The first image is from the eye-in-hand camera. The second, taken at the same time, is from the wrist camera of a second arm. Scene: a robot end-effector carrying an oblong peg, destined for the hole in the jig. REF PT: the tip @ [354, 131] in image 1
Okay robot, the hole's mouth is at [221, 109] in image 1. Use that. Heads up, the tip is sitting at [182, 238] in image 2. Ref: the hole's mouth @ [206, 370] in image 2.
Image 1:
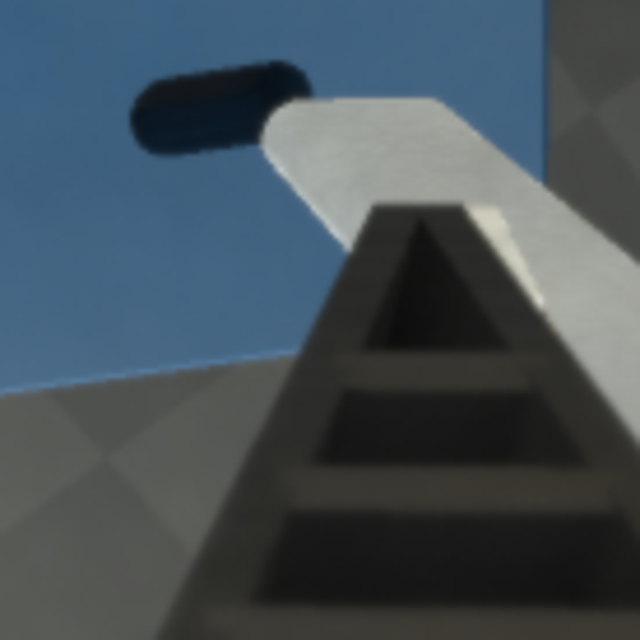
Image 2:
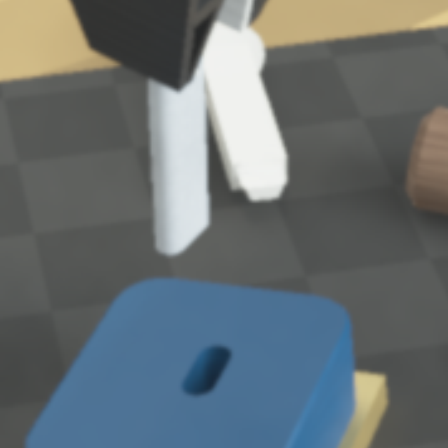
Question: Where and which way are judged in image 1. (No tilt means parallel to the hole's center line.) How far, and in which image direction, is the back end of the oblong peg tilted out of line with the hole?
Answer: 5° to the right
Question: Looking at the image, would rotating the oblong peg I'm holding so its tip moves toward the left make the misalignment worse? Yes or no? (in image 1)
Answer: Yes
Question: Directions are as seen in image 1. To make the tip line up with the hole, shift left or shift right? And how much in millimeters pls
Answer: left, 4 mm
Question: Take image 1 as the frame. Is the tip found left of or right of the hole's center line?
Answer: right
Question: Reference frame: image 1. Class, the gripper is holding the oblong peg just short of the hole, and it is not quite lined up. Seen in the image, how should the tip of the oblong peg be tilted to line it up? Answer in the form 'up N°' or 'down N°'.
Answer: down 4°
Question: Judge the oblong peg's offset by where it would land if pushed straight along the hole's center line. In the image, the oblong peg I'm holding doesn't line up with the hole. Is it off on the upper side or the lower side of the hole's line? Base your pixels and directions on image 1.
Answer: upper
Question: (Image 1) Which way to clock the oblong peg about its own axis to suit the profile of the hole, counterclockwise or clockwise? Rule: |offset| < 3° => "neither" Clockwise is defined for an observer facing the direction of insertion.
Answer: counterclockwise
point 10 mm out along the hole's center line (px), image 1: [248, 143]
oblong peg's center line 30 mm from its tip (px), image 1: [558, 328]
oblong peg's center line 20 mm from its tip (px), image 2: [177, 116]
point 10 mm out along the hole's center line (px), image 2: [198, 318]
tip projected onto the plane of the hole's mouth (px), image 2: [200, 351]
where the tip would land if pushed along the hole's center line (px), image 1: [280, 60]
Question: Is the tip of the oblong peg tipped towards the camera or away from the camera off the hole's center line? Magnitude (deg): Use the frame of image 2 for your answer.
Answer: towards, 2°
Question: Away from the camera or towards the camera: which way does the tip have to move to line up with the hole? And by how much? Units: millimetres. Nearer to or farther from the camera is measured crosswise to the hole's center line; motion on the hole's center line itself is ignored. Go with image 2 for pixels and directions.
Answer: towards, 5 mm
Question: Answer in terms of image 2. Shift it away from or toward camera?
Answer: Toward
